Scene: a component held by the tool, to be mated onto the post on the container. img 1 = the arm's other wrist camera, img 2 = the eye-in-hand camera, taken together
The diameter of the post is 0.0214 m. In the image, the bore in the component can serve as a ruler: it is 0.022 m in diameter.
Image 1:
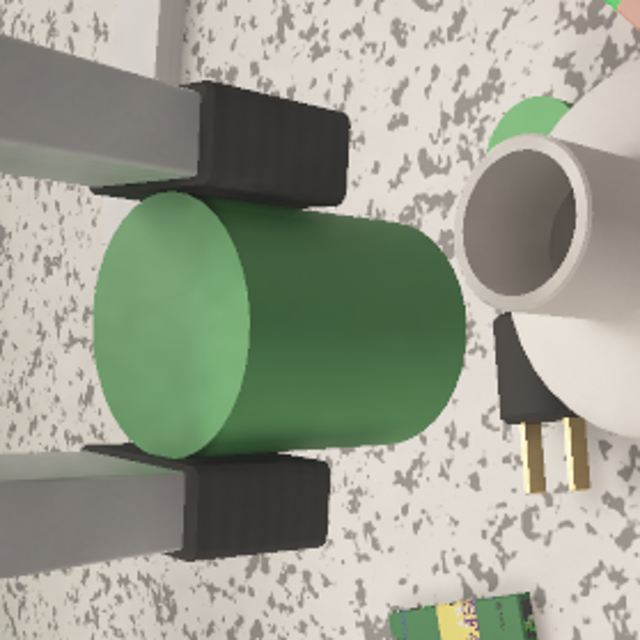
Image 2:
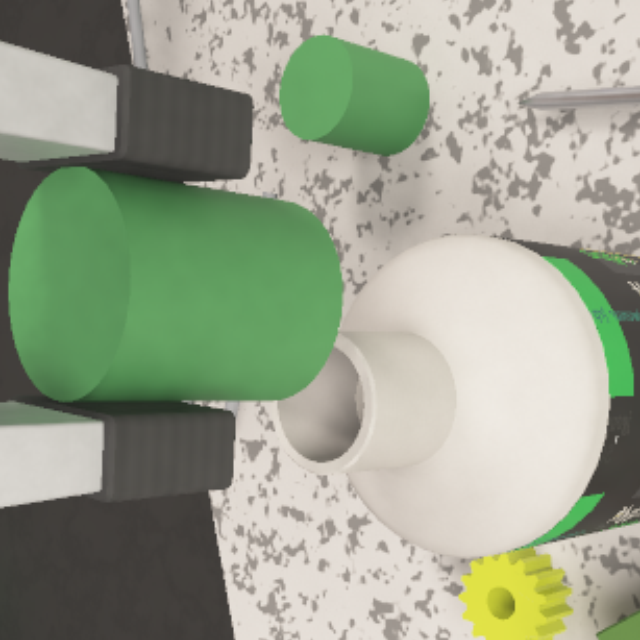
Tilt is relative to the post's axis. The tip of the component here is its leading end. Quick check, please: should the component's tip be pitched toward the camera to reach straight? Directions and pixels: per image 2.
No
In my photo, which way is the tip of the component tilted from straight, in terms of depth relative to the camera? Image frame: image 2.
Toward the camera
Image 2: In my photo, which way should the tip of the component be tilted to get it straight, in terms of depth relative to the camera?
Away from the camera
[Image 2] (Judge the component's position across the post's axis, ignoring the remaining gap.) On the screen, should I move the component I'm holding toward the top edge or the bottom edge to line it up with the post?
bottom
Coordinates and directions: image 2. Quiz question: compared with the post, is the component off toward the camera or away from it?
Toward it
